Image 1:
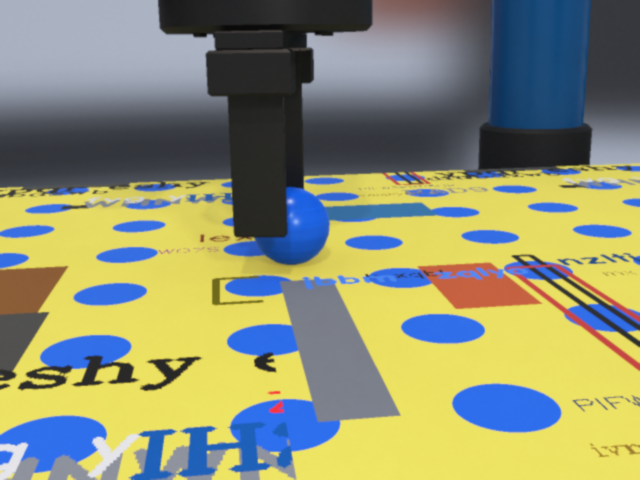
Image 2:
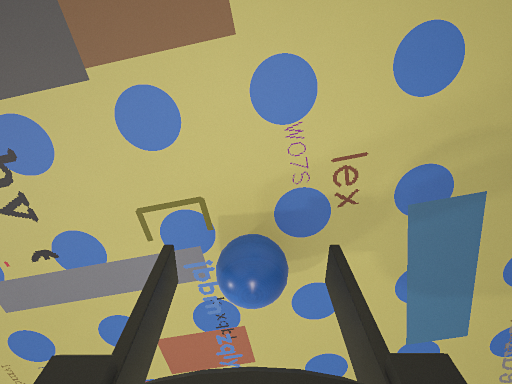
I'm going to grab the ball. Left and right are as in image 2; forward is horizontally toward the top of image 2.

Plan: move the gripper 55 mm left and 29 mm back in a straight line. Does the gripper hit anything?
Yes.
